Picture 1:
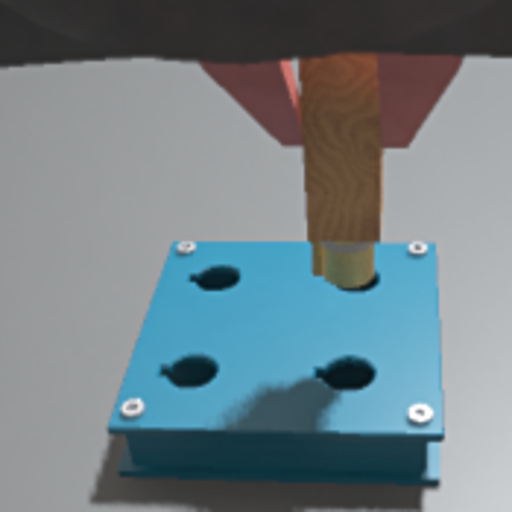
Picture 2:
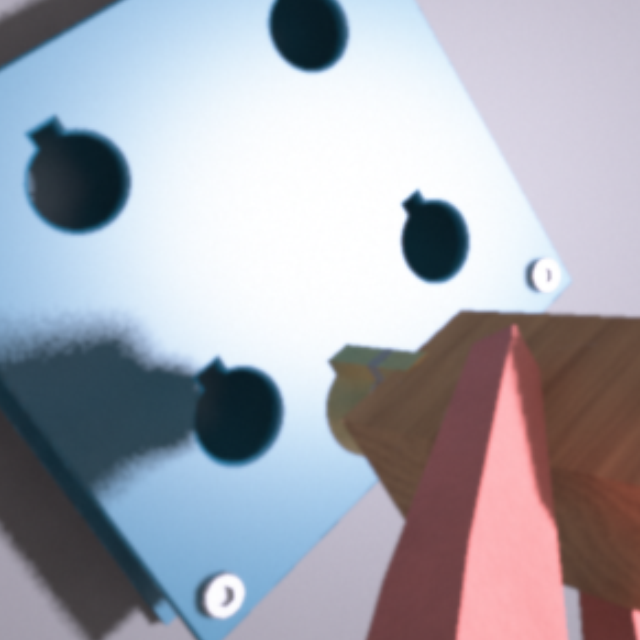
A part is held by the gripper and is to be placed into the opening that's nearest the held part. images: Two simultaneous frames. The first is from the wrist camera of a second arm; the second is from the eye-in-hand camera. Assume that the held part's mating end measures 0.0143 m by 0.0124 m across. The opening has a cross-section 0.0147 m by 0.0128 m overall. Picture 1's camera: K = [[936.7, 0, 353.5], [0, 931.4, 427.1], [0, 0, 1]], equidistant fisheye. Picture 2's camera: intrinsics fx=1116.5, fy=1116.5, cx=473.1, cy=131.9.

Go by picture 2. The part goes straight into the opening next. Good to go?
No. Shift the part 4.8 mm down in the image and 3.8 mm closer to the camera. Then guide it straight in.
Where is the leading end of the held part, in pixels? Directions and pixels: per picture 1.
(348, 273)
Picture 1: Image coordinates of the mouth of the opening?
(348, 373)
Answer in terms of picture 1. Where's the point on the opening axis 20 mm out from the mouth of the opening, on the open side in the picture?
(347, 307)
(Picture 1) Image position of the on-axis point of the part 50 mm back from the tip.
(344, 74)
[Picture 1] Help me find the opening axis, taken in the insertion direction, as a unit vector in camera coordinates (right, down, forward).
[0.01, 0.72, 0.69]
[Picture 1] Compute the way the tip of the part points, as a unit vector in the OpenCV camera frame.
[0.01, 0.72, 0.69]
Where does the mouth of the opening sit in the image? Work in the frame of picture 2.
(239, 415)
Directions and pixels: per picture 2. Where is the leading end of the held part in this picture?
(366, 404)
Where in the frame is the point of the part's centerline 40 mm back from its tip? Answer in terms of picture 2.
(589, 446)
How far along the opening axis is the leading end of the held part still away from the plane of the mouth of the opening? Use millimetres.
25.4 mm
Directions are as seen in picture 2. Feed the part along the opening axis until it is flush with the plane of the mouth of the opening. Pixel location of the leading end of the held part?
(272, 386)
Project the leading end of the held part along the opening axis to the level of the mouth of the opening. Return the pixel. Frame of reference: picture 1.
(349, 357)
